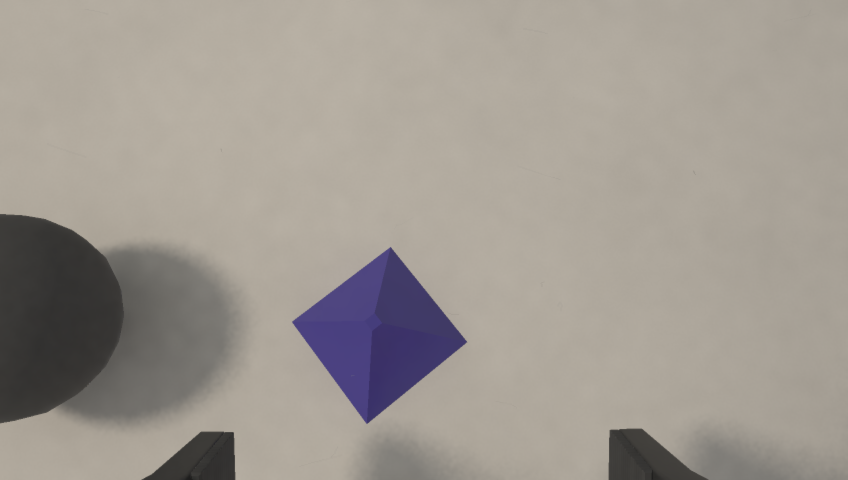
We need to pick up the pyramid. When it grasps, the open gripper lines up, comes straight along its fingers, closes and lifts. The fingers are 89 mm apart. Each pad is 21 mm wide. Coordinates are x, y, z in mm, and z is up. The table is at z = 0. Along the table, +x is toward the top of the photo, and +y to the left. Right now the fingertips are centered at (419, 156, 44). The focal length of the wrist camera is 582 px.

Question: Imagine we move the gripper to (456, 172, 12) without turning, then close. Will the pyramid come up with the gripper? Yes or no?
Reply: No
